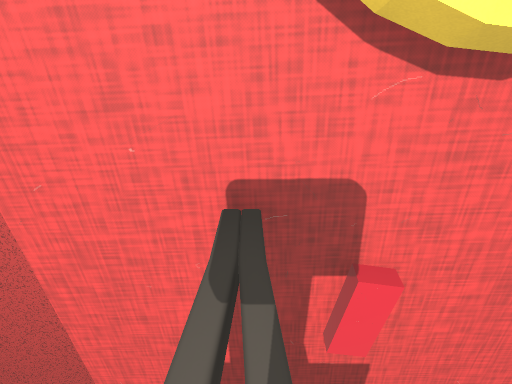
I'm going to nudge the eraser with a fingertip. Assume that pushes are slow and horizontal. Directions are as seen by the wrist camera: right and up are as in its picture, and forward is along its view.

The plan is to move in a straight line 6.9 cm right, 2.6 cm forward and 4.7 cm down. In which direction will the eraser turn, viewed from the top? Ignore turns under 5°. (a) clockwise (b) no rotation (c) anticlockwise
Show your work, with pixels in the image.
The push goes from [242, 223] to [379, 309].
In the image, it goes mostly right.
The center of mass is at [359, 312].
The push's line passes above the center of mass.
Pushing right, above the center of mass, turns it clockwise.
Answer: a
